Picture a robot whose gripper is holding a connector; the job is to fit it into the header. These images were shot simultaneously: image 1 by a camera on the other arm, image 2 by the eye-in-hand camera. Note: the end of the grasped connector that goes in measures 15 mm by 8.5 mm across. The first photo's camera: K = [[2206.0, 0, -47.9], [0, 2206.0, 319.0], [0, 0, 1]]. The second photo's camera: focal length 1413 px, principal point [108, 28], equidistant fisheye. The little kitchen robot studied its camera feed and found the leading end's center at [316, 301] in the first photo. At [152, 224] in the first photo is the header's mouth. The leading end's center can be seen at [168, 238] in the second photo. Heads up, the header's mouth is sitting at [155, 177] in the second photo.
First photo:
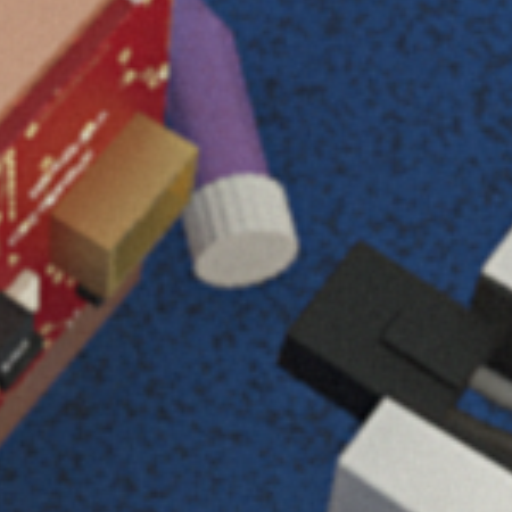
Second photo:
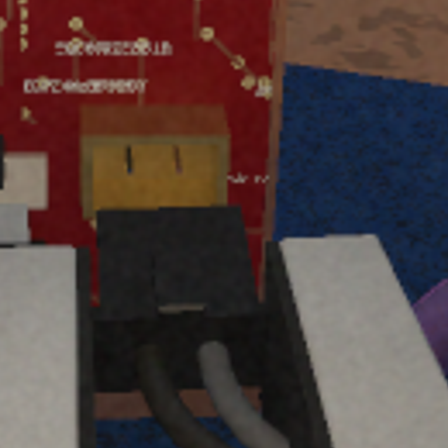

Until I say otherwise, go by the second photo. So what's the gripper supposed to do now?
Tilt the connector's rear end 4 deg to the near side, pivoting on its leading end. Shift the connector 0.6 mm left and 4.8 mm to the far side. Then guide it straight in.
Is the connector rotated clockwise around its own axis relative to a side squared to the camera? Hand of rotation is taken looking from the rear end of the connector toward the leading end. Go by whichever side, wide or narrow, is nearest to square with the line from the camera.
yes
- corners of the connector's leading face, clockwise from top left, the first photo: [358, 237], [346, 272], [273, 364], [284, 331]
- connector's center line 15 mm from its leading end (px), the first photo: [428, 375]
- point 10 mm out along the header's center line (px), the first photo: [222, 267]
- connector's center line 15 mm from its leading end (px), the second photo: [177, 327]
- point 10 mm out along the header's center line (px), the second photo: [160, 219]
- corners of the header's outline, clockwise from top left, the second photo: [92, 145], [219, 144], [216, 208], [92, 209]
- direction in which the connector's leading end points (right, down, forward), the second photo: [-0.03, -0.45, 0.89]
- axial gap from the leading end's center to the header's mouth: 22.4 mm
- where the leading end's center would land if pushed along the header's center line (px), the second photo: [156, 142]
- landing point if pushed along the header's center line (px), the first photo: [154, 202]
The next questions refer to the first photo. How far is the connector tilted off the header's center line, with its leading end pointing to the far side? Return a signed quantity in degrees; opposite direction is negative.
-4
